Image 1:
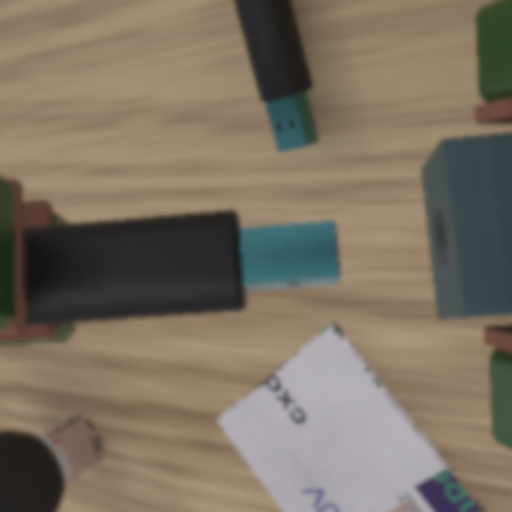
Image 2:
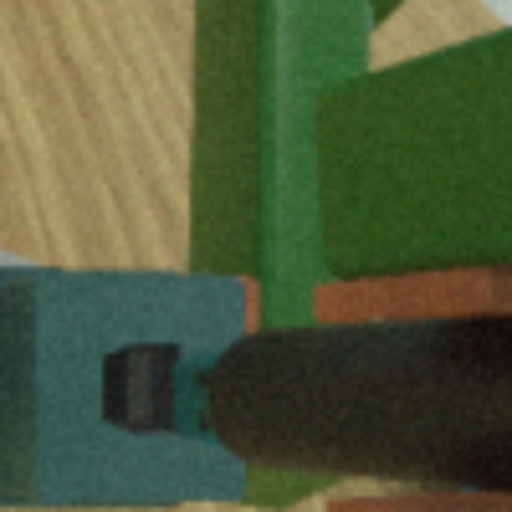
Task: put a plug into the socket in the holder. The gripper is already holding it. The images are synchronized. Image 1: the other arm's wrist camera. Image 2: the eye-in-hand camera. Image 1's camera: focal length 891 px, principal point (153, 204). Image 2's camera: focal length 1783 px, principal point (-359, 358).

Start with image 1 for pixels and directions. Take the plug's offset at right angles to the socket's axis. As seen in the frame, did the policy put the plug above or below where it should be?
Below
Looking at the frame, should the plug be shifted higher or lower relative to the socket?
Higher
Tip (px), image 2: (213, 396)
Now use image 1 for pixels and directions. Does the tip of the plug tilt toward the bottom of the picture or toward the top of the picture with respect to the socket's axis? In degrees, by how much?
0 degrees
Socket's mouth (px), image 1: (440, 235)
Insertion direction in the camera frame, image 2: [-0.13, 0.02, 0.99]
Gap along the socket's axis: 12.4 mm
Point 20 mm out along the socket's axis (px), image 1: (275, 248)
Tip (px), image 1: (337, 252)
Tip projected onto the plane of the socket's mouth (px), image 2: (153, 396)
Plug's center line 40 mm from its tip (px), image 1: (30, 275)
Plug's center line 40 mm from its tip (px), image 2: (499, 402)
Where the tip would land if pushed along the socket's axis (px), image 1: (440, 244)
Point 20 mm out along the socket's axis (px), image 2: (243, 388)
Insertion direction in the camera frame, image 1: [0.98, -0.09, -0.16]
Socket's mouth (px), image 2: (142, 388)
